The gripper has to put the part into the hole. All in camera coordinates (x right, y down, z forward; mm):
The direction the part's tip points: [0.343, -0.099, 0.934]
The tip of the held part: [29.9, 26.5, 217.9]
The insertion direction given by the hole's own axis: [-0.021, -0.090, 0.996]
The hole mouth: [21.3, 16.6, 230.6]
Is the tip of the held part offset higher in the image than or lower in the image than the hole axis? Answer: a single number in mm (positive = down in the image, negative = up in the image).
9
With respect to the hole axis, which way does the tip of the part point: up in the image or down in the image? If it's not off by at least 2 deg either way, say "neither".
neither
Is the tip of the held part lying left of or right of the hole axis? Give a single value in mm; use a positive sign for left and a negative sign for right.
-8
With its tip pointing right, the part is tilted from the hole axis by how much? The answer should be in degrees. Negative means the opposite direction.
21
